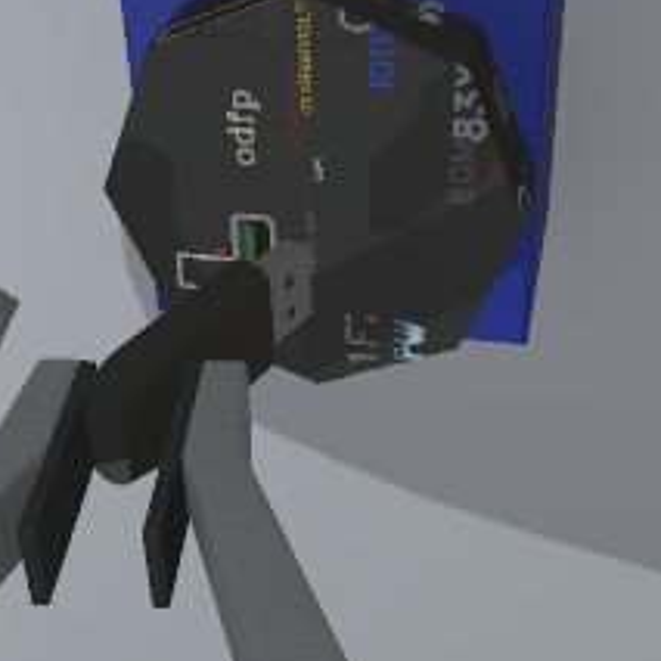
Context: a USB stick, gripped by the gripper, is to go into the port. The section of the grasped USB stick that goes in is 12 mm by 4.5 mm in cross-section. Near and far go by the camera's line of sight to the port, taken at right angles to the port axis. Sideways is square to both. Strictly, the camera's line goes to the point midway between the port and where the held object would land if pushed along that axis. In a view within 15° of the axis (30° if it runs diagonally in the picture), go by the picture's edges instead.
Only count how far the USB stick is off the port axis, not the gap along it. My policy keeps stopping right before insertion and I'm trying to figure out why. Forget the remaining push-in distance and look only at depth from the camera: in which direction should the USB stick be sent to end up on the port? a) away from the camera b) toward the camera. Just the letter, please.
a

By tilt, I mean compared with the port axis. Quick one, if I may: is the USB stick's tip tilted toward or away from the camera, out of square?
Toward

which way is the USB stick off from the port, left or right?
right

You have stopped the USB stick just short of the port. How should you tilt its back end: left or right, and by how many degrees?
Right, 18°
